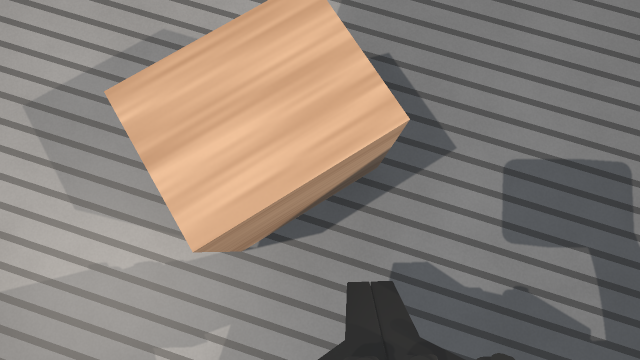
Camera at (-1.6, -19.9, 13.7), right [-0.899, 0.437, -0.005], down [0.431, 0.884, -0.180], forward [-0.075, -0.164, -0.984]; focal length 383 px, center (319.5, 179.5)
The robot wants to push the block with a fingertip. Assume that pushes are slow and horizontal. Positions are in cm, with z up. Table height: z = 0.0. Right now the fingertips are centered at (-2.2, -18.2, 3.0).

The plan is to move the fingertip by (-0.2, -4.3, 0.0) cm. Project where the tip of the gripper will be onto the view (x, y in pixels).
(308, 156)

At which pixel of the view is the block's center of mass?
(270, 137)

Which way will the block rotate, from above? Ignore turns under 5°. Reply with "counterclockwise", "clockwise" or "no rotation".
counterclockwise

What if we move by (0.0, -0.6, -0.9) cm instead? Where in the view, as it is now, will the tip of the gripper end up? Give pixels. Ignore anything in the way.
(357, 278)

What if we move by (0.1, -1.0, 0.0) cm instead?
(349, 266)
